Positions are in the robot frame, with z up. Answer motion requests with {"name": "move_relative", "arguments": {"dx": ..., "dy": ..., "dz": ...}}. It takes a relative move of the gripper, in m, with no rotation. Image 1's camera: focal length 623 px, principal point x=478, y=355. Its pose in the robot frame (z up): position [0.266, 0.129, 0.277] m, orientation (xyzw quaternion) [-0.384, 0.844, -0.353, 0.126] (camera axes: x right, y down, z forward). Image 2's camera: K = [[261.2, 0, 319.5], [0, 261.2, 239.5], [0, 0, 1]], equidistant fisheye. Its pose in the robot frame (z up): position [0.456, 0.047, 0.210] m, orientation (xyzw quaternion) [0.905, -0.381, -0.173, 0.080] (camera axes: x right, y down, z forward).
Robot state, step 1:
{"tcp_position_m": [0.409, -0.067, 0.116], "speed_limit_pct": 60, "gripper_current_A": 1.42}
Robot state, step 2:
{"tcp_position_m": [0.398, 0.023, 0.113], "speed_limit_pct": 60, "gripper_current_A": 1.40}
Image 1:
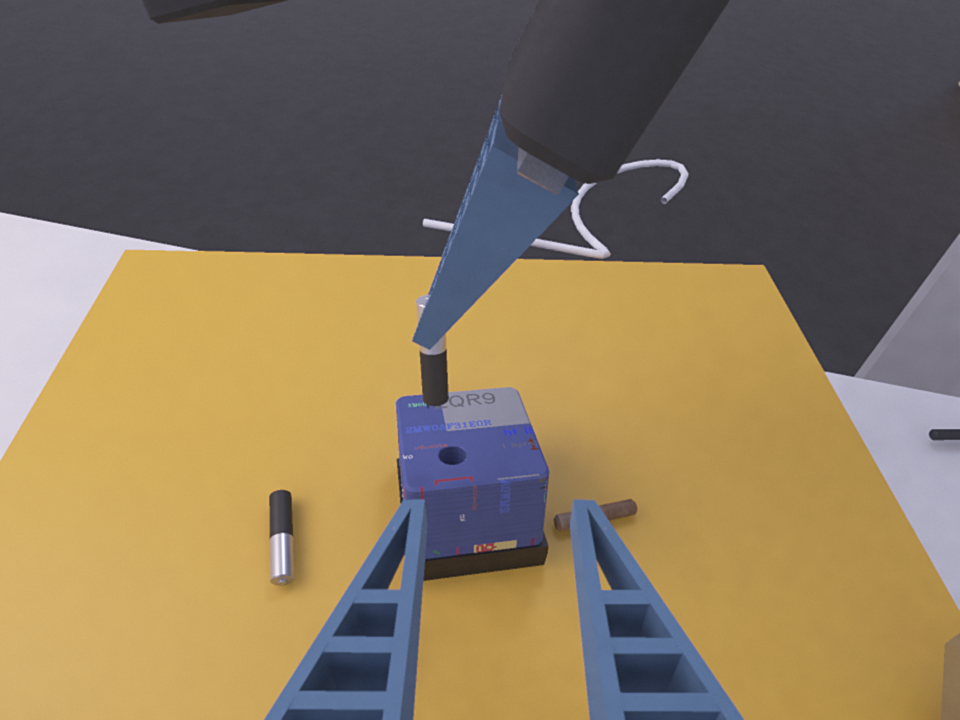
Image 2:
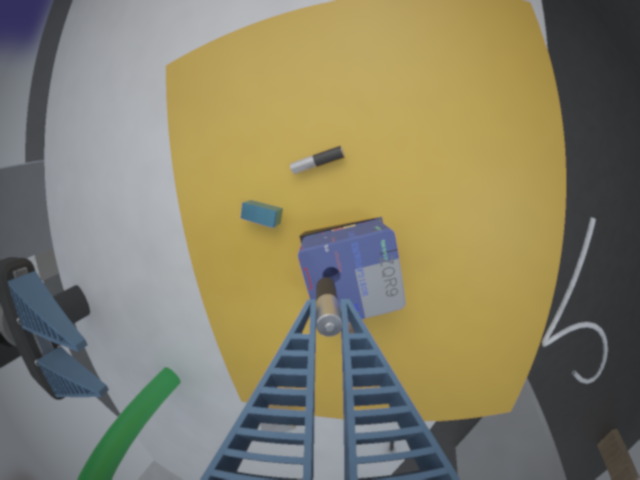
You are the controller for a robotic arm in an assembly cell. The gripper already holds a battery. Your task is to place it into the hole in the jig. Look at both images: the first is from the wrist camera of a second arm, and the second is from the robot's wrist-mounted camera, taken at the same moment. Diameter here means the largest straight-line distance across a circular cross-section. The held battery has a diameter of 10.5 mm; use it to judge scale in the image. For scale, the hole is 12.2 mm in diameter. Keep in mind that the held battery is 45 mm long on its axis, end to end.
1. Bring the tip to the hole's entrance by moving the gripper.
{"name": "move_relative", "arguments": {"dx": -0.008, "dy": -0.003, "dz": -0.032}}
